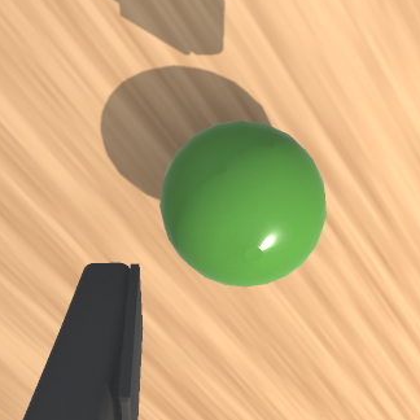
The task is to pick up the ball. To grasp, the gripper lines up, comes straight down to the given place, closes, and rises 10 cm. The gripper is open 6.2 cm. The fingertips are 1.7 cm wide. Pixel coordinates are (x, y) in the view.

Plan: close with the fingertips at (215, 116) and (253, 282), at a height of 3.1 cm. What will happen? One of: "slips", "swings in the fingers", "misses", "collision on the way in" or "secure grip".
secure grip
